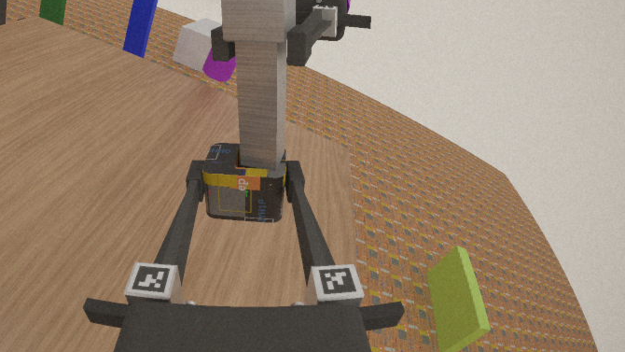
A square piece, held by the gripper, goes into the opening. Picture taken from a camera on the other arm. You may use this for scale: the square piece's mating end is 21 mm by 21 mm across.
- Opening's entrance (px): (254, 158)
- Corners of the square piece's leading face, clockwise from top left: (252, 147), (284, 151), (276, 170), (240, 165)
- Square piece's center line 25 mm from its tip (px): (263, 120)
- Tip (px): (263, 158)
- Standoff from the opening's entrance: 1 mm

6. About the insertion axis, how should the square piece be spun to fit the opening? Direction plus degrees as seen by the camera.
CCW 13°

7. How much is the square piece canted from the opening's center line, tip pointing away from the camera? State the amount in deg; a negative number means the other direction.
+1

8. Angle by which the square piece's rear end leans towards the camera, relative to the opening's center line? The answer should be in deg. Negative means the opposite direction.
+1

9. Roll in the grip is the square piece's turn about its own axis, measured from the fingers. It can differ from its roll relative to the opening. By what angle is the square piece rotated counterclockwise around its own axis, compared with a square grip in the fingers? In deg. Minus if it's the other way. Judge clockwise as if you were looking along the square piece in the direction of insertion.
0

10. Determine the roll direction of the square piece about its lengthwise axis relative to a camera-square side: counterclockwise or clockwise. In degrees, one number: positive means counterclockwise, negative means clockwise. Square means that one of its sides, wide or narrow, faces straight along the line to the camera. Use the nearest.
-16

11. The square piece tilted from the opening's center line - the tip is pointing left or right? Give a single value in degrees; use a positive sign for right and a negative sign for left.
+2

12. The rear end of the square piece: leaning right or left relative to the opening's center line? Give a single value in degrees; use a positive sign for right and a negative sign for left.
-2
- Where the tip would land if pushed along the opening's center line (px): (263, 159)
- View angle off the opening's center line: 58°
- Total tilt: 2°
